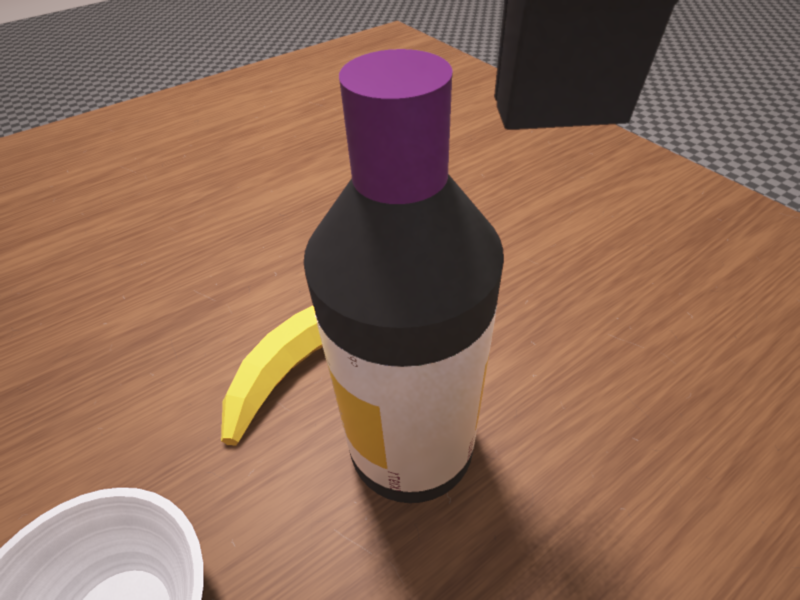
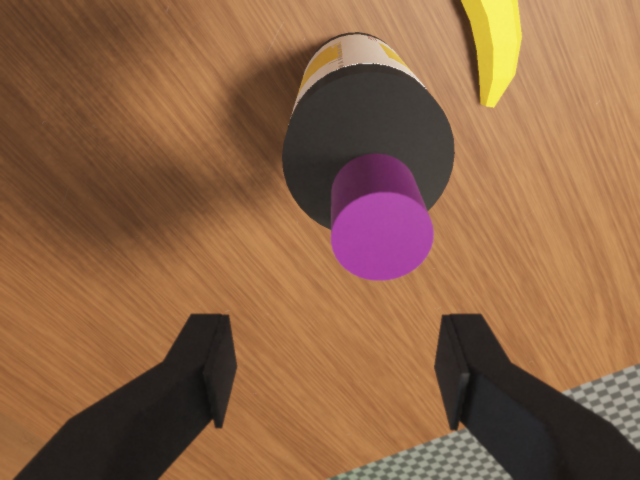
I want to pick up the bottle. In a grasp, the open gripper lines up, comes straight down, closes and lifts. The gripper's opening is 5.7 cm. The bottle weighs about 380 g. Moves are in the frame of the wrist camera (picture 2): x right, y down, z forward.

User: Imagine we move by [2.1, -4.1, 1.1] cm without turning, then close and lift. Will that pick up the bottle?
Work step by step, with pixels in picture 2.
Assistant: Open fingertips: [309, 200] and [496, 199]
Their height above the table: 17.8 cm
Way in: clear.
The fingers overlap it by 1.9 cm from their tips.
Width at the pads: 2.8 cm
Once gripped, the pads press on it head-on.
Weight: about 380 g
Center of mass: [359, 121], 0.4 cm horizontally from the middle of where it's gripped
The pads can hold that.
Answer: Yes

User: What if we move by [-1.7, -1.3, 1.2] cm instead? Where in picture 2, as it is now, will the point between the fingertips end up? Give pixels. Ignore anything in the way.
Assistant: [279, 290]

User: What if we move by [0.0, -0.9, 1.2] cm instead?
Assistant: [333, 304]

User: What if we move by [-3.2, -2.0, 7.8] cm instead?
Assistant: [259, 258]

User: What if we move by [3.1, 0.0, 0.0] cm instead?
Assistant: [445, 340]
